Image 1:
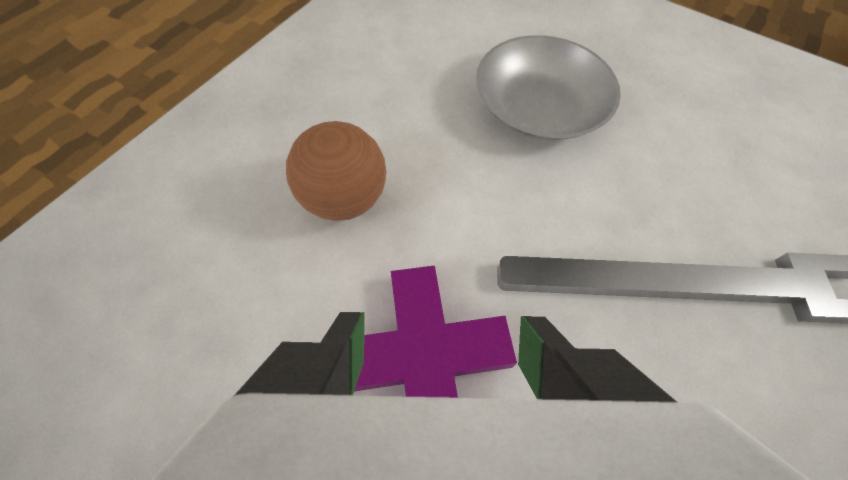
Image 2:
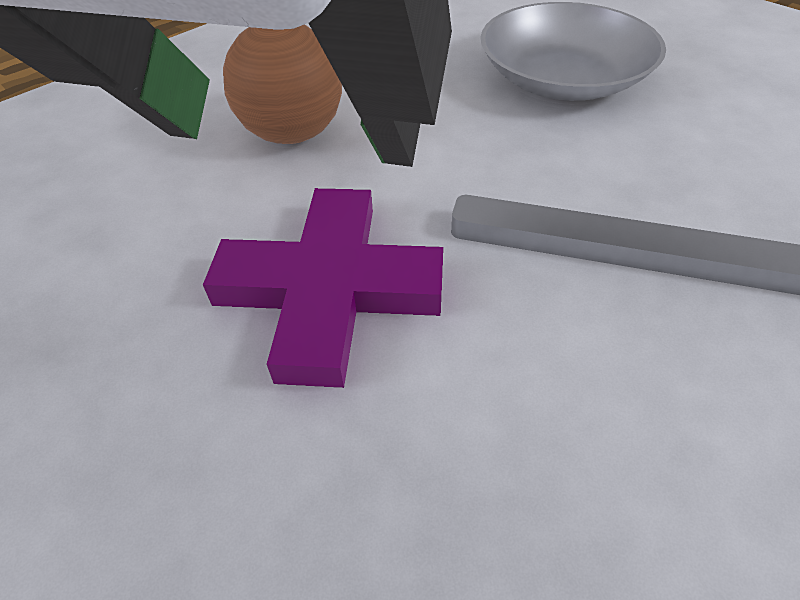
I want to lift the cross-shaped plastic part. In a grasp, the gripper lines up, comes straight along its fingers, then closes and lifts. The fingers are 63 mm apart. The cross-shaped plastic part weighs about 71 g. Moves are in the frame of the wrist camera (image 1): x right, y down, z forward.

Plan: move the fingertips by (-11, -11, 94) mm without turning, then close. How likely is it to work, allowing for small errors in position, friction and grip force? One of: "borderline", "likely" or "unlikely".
borderline

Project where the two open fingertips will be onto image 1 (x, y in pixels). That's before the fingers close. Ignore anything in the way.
(368, 284) and (468, 287)

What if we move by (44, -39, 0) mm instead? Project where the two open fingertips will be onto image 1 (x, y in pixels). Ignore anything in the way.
(472, 239) and (627, 243)

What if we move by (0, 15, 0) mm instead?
(364, 374) and (519, 378)

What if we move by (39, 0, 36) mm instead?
(454, 320) and (583, 323)

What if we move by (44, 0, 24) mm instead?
(467, 325) and (603, 328)

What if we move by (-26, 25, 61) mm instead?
(333, 357) and (448, 360)

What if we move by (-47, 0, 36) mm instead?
(277, 320) and (406, 323)

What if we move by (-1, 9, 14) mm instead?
(367, 349) and (510, 352)

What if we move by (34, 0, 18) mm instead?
(445, 327) and (586, 331)
